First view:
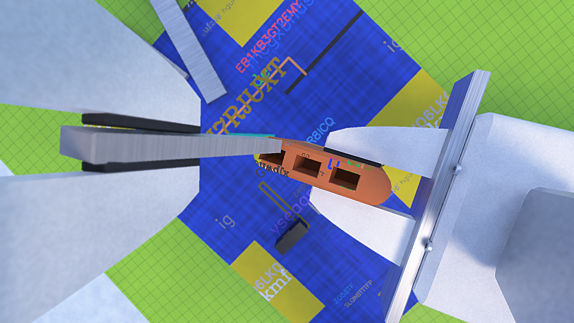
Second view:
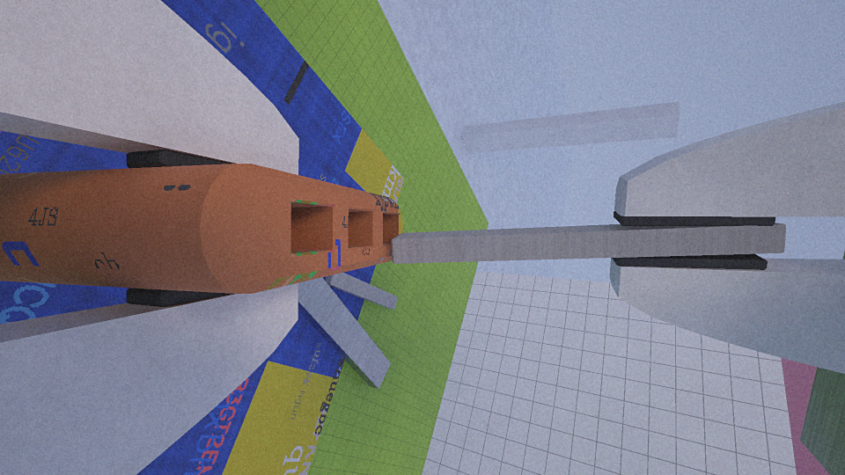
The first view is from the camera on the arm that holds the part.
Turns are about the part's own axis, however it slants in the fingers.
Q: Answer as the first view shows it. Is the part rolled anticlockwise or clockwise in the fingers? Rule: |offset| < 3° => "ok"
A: Clockwise
